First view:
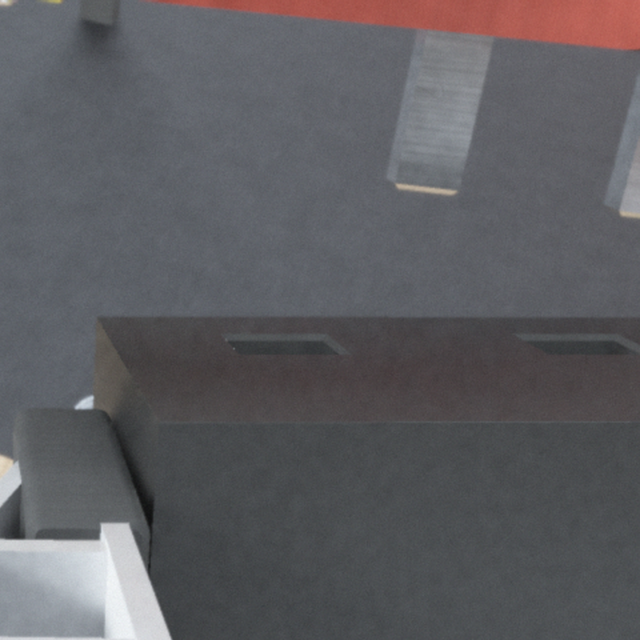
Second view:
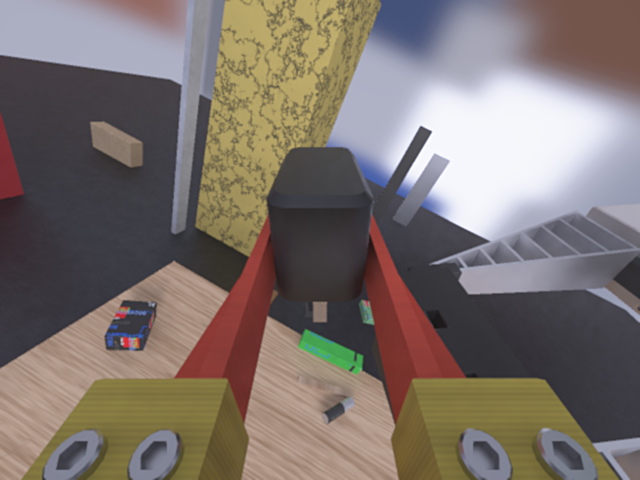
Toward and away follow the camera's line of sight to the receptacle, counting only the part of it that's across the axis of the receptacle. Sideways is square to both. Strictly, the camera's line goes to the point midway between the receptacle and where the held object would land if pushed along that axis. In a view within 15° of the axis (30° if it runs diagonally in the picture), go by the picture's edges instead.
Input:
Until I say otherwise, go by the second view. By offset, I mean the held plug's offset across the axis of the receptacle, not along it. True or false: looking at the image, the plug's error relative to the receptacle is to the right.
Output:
False
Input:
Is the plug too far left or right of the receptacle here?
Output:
left
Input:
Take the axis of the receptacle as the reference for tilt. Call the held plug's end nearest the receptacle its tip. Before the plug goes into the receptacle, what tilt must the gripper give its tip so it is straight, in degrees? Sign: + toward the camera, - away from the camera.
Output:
-5°
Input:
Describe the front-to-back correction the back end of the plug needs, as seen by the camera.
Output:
Leaning toward the camera
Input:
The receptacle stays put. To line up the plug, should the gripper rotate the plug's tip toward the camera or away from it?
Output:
Rotate the tip 5° away from the camera.
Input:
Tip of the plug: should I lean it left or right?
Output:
Left.
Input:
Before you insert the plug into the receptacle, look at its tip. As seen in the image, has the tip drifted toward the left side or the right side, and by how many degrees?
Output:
The right side, 2 degrees
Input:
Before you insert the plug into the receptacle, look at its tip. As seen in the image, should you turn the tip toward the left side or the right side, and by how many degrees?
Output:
The left side, 2 degrees
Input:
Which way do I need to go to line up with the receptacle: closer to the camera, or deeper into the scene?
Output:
Closer to the camera.
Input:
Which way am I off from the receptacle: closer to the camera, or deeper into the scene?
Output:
Deeper into the scene.
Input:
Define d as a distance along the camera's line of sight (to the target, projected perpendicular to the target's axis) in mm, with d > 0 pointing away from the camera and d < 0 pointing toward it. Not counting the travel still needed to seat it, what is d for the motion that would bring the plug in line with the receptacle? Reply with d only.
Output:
-2.1
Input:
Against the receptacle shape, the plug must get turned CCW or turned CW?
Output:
CCW
